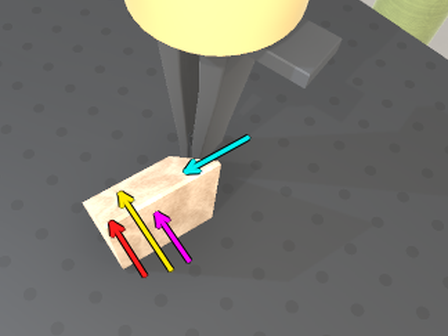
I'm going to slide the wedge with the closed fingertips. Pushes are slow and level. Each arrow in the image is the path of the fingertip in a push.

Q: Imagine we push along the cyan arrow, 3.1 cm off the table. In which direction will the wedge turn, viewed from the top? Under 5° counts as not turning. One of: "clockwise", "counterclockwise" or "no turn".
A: no turn
